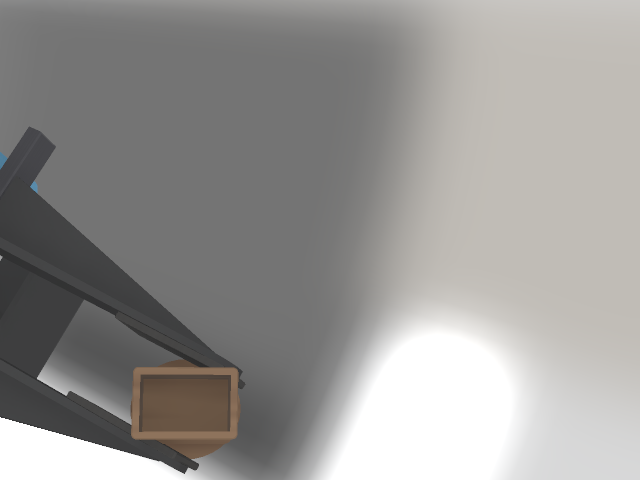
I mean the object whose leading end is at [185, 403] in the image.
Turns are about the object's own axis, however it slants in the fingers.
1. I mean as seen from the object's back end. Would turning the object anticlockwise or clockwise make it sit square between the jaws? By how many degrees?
29° anticlockwise

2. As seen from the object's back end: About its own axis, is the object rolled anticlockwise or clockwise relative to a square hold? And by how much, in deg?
29° clockwise
